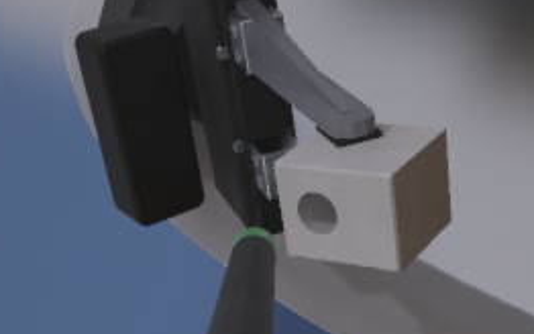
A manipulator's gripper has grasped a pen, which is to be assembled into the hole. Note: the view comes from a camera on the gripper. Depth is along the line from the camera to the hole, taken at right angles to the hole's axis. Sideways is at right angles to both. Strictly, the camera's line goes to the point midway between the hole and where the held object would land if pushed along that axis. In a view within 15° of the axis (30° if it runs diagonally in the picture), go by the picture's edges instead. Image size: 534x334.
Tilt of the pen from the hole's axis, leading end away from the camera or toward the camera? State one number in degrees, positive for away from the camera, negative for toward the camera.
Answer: 38

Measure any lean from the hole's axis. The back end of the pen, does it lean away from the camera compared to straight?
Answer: No

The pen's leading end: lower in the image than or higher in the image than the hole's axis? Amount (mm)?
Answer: Higher, 3.2 mm

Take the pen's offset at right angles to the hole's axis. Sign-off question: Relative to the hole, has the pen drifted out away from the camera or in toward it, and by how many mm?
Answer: In toward the camera, 3.7 mm

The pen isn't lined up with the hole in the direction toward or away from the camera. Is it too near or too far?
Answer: Too near

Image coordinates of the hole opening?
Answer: (317, 213)

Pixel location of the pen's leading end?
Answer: (255, 247)

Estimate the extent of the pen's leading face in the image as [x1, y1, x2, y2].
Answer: [238, 231, 271, 264]

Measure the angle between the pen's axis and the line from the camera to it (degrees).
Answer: 9°

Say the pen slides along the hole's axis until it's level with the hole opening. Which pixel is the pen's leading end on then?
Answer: (318, 197)

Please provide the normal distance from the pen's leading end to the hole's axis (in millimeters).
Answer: 4.8 mm
